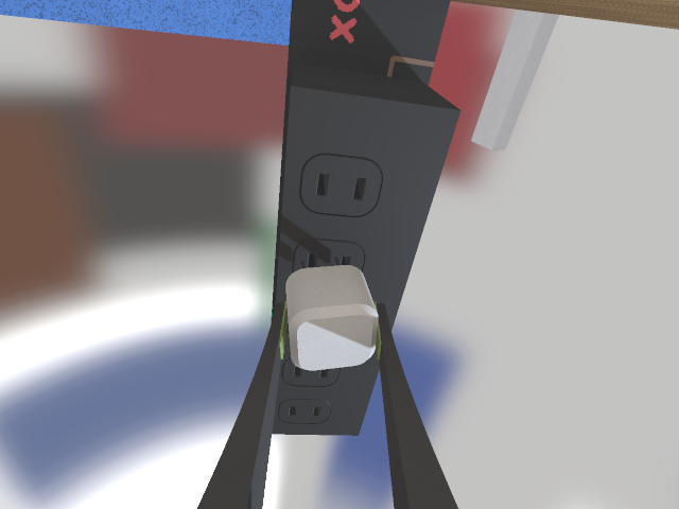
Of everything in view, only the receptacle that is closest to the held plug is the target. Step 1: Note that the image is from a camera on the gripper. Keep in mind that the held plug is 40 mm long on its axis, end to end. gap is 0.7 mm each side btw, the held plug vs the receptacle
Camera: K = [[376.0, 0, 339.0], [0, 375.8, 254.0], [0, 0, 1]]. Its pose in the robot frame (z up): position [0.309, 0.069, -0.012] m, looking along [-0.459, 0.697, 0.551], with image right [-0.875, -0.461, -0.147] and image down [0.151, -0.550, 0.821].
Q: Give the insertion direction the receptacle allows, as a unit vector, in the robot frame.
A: [-0.40, 0.92, 0.00]
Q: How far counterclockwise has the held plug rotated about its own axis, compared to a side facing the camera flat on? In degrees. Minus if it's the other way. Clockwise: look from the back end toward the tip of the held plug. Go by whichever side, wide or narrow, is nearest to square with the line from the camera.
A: -9
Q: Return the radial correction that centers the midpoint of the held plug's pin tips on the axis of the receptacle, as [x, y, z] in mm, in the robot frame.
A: [-3.5, -1.5, 0.7]
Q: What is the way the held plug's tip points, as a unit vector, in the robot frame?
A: [-0.32, 0.95, 0.03]
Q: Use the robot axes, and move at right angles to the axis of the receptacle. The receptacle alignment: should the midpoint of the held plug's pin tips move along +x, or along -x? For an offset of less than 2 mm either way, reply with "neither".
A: -x
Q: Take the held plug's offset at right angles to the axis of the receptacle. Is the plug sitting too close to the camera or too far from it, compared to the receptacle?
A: Too close
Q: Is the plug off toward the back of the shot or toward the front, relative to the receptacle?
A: Toward the front
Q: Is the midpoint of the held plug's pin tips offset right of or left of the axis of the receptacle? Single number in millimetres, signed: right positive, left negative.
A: -3.7
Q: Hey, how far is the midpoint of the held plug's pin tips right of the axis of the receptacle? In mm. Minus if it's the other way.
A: -3.7
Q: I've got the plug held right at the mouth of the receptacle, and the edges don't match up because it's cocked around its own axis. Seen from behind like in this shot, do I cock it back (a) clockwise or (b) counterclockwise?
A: a
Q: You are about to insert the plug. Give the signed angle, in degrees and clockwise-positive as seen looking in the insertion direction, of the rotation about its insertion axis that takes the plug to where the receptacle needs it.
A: +7°
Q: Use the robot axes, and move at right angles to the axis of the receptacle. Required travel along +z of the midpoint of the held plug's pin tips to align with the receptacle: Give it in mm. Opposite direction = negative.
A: 0.7
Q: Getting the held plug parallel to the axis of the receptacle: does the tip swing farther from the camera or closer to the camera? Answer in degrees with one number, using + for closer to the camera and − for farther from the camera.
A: 1
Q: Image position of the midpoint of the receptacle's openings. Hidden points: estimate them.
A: (328, 263)
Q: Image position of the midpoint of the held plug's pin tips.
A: (318, 265)
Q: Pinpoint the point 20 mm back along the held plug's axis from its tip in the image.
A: (325, 298)
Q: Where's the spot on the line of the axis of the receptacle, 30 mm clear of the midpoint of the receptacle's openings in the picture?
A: (332, 318)
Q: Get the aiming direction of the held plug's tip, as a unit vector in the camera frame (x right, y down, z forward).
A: [-0.16, -0.54, 0.82]
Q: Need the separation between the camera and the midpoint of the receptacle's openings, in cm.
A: 14.5 cm
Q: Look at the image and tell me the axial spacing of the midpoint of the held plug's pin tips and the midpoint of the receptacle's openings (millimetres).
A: 2.2
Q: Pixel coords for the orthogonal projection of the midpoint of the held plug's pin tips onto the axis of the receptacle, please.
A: (328, 267)
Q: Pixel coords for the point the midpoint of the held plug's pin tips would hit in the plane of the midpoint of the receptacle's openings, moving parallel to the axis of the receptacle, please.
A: (318, 261)
